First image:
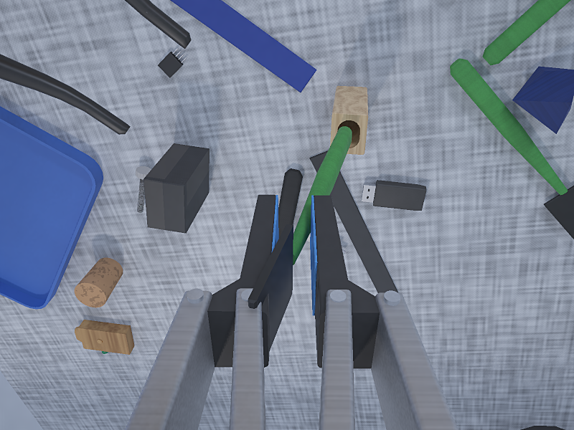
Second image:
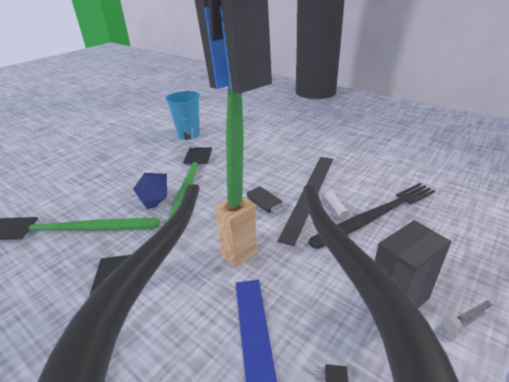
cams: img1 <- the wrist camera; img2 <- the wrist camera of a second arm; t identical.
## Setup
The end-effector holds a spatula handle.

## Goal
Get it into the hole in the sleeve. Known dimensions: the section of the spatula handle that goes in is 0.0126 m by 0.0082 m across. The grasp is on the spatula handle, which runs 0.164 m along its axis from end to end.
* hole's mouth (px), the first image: (348,134)
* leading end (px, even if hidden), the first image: (345,134)
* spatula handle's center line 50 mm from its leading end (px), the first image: (329,171)
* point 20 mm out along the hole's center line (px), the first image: (347,148)
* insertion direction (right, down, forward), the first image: [0.12, -0.53, 0.84]
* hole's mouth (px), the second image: (235,205)
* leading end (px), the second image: (234,204)
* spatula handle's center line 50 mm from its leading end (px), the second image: (234,150)
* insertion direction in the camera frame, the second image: [0.04, 0.82, 0.57]
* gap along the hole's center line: 2.6 mm
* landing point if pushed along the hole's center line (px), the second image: (235,206)
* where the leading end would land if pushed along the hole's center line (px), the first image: (345,132)
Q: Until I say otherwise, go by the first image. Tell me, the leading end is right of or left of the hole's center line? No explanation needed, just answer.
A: left
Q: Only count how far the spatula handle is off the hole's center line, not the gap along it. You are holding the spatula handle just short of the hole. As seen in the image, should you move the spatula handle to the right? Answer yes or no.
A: Yes
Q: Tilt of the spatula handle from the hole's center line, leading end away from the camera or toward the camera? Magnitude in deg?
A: away, 1 degree
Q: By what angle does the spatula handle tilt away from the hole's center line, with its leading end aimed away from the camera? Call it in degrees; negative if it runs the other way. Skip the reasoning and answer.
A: 1
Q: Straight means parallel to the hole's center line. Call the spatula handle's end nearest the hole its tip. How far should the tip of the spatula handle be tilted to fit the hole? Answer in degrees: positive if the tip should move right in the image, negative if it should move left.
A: -8°
